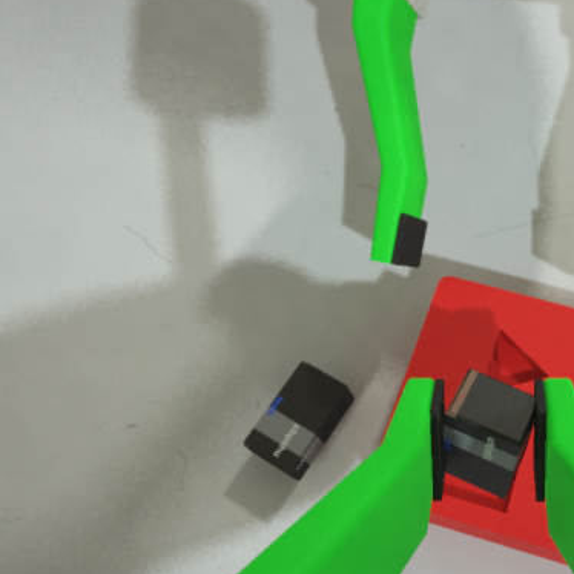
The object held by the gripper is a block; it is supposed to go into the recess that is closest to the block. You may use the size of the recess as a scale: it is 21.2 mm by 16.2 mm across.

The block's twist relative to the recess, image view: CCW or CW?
CW
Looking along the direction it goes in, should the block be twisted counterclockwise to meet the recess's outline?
Yes.
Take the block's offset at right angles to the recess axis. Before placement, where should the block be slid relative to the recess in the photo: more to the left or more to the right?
It should be slid more to the left.
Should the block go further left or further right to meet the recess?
left
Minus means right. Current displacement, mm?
-1.9 mm
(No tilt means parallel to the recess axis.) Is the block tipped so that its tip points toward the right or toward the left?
Its tip points toward the left.
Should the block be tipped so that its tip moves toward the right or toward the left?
Its tip should move toward the right.
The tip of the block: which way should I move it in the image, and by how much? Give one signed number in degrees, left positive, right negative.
-7°
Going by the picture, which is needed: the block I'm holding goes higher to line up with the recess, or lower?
higher
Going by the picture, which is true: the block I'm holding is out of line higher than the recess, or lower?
lower
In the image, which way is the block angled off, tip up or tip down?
Tip down
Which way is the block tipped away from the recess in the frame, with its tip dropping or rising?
dropping
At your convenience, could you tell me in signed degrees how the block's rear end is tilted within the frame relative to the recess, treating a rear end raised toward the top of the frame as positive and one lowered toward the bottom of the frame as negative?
+12°
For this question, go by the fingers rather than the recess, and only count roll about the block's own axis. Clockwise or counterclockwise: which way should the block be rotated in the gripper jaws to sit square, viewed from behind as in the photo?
Counterclockwise
